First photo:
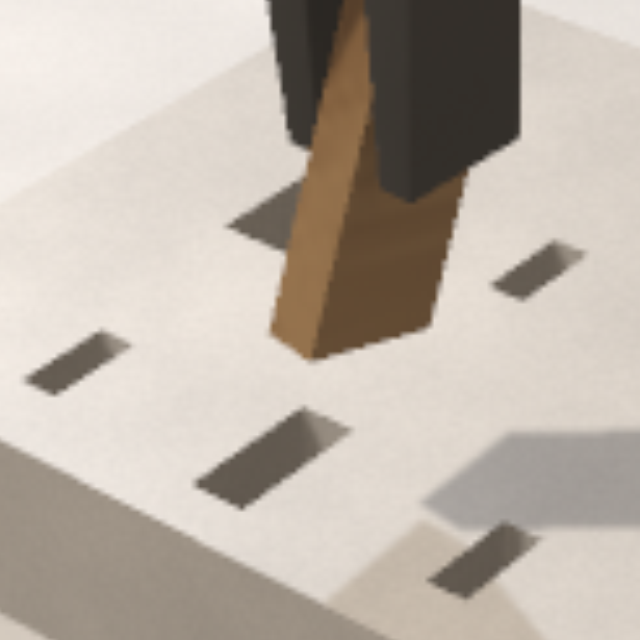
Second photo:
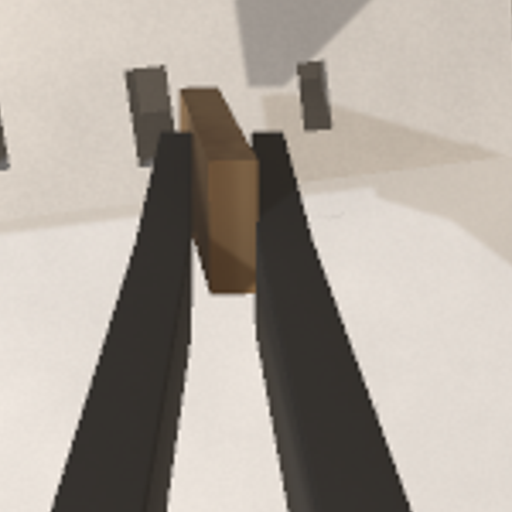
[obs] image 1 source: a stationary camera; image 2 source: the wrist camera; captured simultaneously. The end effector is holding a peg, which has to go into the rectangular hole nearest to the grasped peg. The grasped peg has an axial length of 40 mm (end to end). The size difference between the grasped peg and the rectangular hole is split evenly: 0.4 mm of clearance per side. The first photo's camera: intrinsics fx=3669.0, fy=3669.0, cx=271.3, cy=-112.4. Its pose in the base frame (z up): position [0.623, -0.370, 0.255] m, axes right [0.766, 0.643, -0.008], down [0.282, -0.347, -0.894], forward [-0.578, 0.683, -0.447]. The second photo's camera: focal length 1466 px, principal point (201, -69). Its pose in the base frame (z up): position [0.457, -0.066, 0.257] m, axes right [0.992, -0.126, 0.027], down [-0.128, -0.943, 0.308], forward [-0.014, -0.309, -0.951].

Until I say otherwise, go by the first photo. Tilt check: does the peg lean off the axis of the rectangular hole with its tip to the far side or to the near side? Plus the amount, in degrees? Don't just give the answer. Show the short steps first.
If it were straight, the peg would be seen about 57° from end-on
It's seen about 63° from end-on
Its back end leans 63 - 57 = 6° to the far side, so its tip points to the near side
Final answer: 6° to the near side

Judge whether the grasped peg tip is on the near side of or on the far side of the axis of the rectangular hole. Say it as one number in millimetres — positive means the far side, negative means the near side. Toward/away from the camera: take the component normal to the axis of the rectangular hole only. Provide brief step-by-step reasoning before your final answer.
The first photo: tip at (349, 331), rectangular hole at (273, 457)
The second photo: tip at (199, 142), rectangular hole at (152, 116)
Let g be the gap along the axis, d the offset away from the first photo's camera, and s the offset to the right in the first photo
s ≈ 7.0 mm
In the first photo it looks 11.0 mm out along the axis: 0.82 g + 0.58 d - 0.01 s = 11.0
In the second photo it looks 3.4 mm out along the axis: 0.42 g - 0.6 d - 0.67 s = 3.4
Solving: g = 15.4 mm, d = -2.7 mm
Final answer: -2.7

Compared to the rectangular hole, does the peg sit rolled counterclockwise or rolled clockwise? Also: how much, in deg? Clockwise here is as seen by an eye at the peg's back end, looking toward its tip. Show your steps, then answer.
Across its tip, its midline runs from (329, 317) to (370, 345)
Matched to the rectangular hole, that would run from (326, 317) to (373, 344)
So it's rolled about 7° clockwise
Final answer: 7° clockwise

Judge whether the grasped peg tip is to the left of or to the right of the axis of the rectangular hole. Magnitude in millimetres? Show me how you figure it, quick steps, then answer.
Tip at (349, 331), rectangular hole at (273, 457)
Gap along the axis ≈ 15.4 mm
Pushed straight in, it lands at (349, 473)
Its miss has a component of 76.4 px right
Scale that way ≈ 10.97 px/mm
Offset = 76.4 / 10.97 = 7.0 mm
Final answer: 7.0 mm right

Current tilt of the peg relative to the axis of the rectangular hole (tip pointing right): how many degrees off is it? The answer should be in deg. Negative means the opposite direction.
-12

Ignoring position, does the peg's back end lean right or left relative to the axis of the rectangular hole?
Right

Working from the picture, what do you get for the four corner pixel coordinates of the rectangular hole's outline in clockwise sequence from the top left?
(190, 484), (302, 406), (353, 430), (242, 510)

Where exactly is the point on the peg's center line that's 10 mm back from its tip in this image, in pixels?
(373, 232)

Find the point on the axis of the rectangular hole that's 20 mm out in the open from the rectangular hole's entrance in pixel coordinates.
(271, 271)

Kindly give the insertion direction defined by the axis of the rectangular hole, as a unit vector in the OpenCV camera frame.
[0.01, 0.89, 0.45]

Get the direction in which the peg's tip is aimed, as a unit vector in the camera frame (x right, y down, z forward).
[-0.20, 0.91, 0.35]

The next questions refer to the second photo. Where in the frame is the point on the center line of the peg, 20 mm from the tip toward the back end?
(214, 180)

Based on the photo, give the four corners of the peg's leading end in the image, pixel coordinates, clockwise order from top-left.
(178, 88), (218, 86), (219, 195), (180, 196)

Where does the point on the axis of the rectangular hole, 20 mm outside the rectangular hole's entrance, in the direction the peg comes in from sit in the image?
(151, 180)

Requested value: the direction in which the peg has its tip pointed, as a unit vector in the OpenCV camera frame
[-0.10, -0.10, 0.99]

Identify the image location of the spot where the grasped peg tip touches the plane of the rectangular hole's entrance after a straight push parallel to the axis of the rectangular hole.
(196, 95)

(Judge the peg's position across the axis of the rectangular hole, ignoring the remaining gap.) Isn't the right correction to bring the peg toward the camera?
No

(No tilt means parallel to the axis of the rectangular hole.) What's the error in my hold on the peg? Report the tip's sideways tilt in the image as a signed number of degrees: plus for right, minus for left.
-4°

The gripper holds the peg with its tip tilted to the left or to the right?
The tip is tilted to the left.
